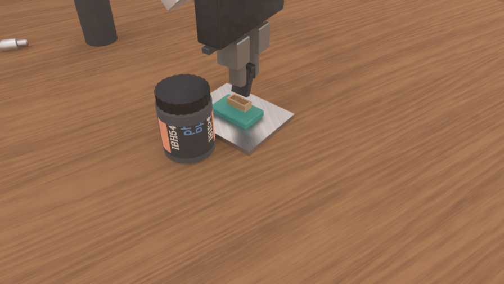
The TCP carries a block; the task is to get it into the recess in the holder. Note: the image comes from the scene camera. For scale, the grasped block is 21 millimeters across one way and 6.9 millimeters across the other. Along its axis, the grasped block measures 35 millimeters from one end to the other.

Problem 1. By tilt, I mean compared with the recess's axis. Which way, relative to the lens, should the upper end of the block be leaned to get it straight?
Toward the lens
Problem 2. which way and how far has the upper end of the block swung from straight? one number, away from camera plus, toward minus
+10.5°
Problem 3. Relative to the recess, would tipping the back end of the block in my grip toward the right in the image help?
No
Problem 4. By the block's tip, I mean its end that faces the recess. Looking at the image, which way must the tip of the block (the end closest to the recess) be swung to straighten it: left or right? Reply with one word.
right
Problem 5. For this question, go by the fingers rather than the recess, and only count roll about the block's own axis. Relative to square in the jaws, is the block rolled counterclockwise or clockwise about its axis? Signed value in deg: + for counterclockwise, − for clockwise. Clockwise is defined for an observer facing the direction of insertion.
-0.3
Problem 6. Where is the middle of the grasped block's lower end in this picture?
(240, 93)
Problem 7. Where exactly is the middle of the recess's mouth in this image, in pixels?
(239, 99)
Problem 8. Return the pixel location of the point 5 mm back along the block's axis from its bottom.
(241, 89)
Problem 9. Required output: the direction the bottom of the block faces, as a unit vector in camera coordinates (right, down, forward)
[-0.17, 0.85, 0.50]
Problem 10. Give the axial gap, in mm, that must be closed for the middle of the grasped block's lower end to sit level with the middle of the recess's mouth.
8.5 mm
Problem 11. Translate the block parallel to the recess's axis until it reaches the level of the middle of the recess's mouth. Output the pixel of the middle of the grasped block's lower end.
(240, 100)
